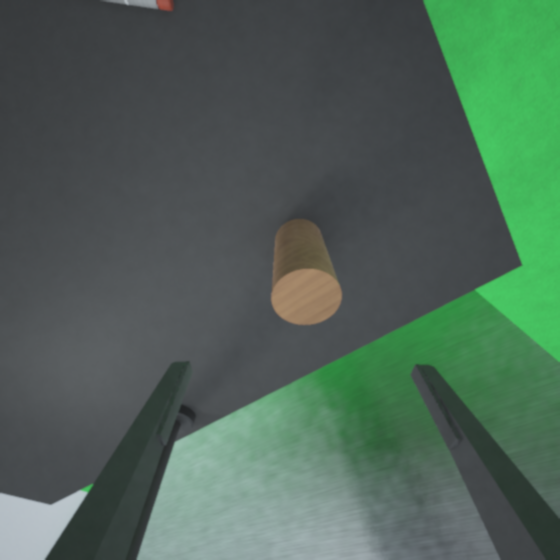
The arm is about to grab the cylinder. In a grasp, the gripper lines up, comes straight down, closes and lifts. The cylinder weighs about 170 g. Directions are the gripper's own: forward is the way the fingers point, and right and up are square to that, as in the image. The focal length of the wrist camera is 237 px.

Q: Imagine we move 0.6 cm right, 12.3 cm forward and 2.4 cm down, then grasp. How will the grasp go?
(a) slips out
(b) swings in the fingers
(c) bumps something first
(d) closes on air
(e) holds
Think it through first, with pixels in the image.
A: Open fingertips: [244, 272] and [351, 273]
Their height above the table: 7.5 cm
Way in: clear.
The fingers overlap it by 3.9 cm from their tips.
Width at the pads: 5.6 cm
Once gripped, the pads press on it head-on.
Weight: about 170 g
Center of mass: [301, 264], 0.1 cm horizontally from the middle of where it's gripped
The pads can hold that.
Answer: e
